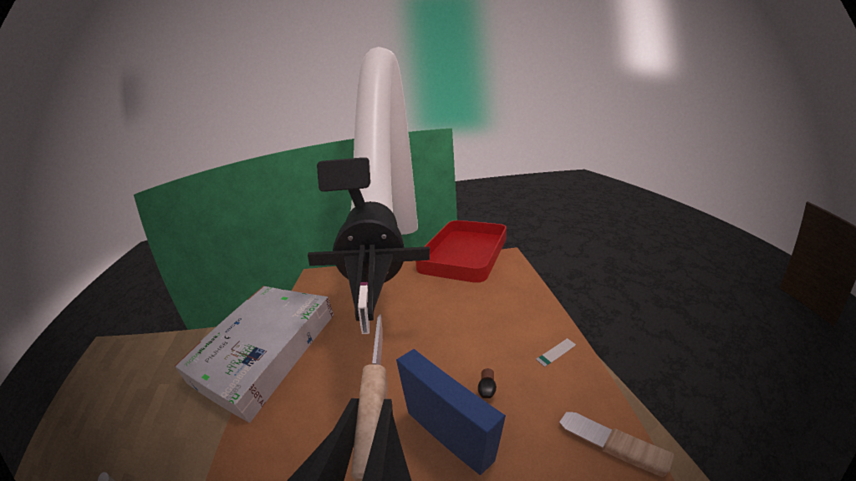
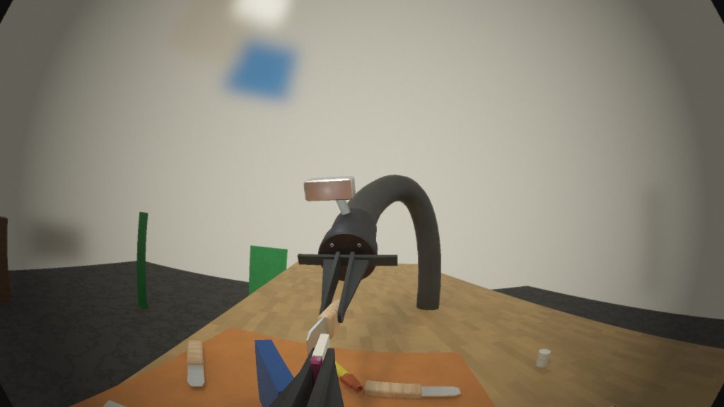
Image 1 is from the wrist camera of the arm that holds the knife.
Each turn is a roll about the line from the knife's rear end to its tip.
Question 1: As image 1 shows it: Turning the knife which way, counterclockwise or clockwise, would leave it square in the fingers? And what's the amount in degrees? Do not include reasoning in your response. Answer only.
Counterclockwise, 1.8 degrees
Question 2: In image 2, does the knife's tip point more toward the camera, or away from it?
Toward
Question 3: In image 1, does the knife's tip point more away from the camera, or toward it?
Away
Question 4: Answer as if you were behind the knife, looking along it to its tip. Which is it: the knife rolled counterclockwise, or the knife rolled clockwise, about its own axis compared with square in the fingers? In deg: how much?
Clockwise, 1.8 degrees
